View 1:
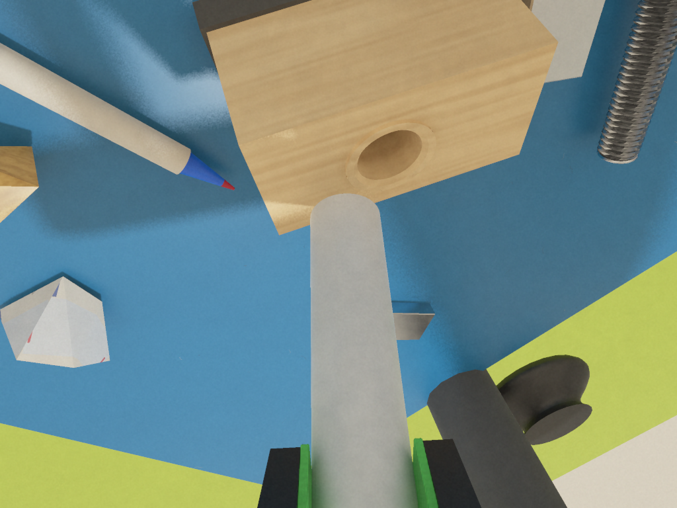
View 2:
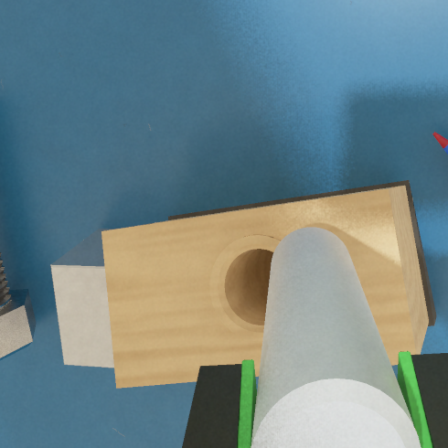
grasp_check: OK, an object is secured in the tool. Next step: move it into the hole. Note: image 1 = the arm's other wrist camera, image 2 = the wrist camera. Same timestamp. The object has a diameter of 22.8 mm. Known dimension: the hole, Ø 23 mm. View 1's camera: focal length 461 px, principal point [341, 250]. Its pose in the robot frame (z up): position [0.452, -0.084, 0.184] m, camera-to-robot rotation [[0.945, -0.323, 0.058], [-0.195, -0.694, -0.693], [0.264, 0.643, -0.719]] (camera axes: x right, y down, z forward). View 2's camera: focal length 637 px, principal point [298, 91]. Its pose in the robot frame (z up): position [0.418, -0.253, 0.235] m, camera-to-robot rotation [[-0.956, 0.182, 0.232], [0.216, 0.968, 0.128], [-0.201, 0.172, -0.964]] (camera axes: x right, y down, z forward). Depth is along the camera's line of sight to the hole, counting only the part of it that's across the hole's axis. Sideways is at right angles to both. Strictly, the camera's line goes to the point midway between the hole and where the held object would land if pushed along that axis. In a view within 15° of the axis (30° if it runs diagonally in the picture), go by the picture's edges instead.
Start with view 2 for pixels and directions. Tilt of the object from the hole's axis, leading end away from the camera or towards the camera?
away
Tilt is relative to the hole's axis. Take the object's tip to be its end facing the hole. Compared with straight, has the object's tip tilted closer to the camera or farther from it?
Farther from the camera.
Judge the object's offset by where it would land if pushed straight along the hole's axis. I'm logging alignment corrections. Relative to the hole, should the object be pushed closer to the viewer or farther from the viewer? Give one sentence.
It should be pushed farther from the viewer.
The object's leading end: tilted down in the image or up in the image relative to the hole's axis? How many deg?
up, 14°
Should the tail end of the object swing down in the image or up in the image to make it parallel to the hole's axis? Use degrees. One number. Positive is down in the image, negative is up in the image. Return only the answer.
-14
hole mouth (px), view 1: [391, 159]
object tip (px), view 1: [344, 213]
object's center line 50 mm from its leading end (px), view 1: [354, 354]
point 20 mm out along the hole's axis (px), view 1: [415, 206]
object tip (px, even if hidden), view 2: [311, 265]
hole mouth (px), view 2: [257, 287]
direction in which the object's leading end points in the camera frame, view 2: [-0.01, 0.01, 1.00]
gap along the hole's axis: 10 mm
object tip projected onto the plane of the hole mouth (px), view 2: [319, 260]
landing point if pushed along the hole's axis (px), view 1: [335, 189]
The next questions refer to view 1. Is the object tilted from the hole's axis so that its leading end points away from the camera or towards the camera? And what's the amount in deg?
away, 12°
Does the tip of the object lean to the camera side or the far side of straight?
It leans to the far side, by 12°.
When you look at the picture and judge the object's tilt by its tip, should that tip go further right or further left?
The tip should go further left.
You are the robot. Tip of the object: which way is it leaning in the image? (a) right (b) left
a
